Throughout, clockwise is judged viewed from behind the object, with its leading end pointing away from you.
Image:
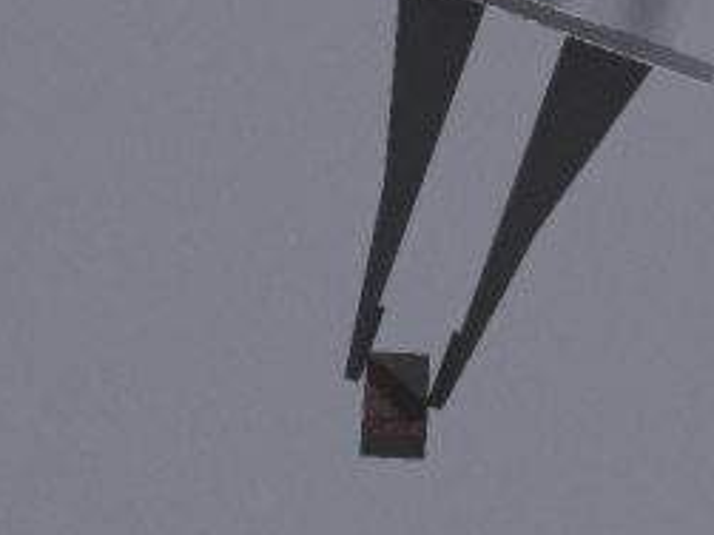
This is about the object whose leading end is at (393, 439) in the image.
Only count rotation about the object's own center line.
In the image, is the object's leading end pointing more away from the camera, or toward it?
toward

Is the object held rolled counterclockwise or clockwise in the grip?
clockwise
